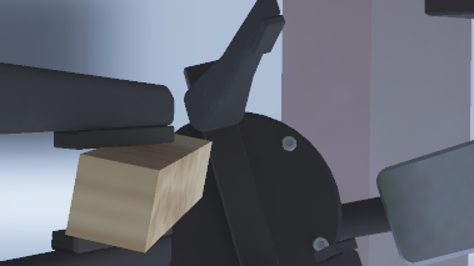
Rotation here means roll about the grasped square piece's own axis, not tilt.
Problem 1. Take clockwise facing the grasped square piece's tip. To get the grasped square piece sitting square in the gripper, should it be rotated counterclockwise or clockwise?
Clockwise
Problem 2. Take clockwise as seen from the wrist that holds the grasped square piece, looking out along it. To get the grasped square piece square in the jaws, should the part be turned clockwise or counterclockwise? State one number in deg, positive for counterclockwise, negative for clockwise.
9
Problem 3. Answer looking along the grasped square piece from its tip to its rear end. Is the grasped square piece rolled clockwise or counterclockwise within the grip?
Counterclockwise
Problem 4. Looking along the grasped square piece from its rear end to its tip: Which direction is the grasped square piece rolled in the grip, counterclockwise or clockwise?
Clockwise
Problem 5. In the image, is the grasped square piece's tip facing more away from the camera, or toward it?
Away
